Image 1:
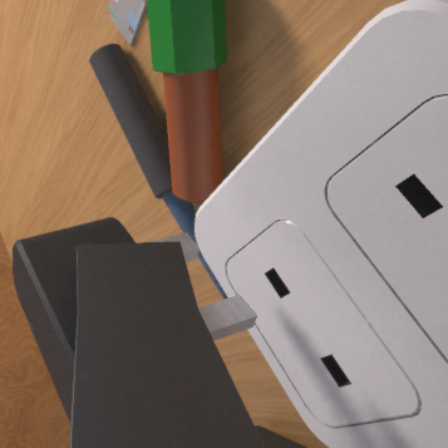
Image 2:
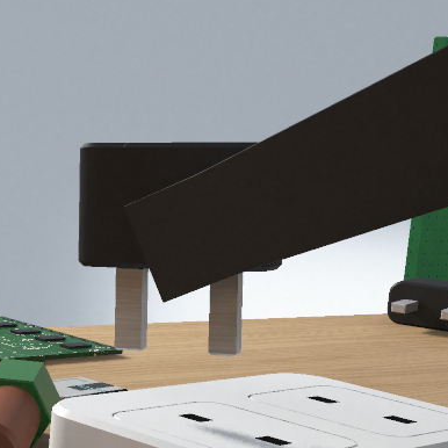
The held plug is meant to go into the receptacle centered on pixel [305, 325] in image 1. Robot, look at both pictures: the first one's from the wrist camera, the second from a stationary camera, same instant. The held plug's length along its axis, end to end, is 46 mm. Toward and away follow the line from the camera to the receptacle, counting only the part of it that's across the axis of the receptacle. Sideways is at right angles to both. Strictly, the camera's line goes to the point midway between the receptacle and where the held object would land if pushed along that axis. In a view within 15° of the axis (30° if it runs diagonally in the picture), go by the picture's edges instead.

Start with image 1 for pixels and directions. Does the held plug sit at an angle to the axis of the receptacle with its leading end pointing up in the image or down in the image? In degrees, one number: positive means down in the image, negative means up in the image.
6

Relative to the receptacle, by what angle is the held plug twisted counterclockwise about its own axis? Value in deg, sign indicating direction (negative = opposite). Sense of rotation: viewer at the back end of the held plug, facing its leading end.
24

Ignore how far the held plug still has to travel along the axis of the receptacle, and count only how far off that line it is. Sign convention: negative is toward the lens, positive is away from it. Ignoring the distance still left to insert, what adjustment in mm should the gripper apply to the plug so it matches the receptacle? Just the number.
-0.8

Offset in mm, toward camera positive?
-0.8 mm

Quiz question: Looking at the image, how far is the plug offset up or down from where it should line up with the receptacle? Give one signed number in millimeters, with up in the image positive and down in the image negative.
+18.3 mm

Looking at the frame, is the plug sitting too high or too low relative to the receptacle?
Too high

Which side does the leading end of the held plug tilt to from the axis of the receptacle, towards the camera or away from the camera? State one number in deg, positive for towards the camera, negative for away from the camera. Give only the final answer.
0

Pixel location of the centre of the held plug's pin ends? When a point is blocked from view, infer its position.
(218, 275)

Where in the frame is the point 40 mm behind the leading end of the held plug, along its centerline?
(67, 322)

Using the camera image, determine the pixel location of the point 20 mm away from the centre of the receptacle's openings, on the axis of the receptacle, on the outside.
(240, 359)

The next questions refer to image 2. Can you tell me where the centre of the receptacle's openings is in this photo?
(233, 428)

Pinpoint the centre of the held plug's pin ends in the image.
(176, 352)

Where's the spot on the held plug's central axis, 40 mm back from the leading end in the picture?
(181, 172)

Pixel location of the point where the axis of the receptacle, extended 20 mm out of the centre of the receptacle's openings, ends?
(243, 338)

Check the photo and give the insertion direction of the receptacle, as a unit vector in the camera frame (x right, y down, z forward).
[-0.08, 0.98, 0.19]

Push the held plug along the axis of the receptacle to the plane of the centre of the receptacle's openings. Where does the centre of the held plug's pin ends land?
(171, 410)

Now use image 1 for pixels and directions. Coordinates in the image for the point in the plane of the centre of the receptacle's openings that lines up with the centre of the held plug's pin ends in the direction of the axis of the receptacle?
(259, 256)
